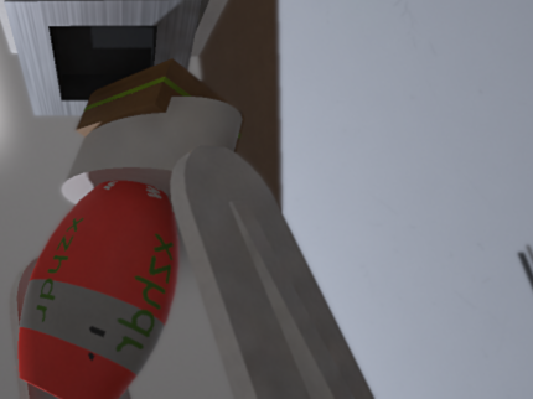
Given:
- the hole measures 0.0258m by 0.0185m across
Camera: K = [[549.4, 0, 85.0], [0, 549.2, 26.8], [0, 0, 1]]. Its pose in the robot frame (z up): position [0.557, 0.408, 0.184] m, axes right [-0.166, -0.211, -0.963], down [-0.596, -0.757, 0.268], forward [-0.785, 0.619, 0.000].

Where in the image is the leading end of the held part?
(164, 100)
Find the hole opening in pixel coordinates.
(104, 66)
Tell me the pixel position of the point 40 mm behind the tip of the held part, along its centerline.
(81, 327)
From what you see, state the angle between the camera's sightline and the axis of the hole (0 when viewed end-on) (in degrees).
57°
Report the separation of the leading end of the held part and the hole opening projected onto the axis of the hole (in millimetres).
6 mm
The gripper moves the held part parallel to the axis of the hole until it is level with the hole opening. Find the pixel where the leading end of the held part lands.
(162, 74)
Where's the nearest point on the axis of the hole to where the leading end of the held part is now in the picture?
(104, 92)
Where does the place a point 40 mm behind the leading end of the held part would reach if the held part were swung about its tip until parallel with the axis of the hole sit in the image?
(180, 350)
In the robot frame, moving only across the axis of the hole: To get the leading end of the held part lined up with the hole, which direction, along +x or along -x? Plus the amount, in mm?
+x, 4 mm
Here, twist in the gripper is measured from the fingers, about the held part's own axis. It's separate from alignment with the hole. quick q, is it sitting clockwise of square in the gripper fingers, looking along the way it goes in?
yes
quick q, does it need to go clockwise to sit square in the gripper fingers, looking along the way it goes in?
no
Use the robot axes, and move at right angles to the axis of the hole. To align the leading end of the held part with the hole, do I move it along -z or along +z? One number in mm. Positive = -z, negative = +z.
-10
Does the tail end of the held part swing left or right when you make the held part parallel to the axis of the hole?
Right
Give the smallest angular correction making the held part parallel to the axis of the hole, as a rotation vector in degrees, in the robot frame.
[20, 0, -2]
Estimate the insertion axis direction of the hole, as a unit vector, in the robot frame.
[0.00, 0.97, -0.24]
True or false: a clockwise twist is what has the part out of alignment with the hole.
True
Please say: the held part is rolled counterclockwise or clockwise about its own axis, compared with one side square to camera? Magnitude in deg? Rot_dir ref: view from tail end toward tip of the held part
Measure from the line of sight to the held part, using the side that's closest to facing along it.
Clockwise, 31°
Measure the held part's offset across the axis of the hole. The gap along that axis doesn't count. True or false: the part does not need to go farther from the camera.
True
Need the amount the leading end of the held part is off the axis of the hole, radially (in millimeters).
11 mm
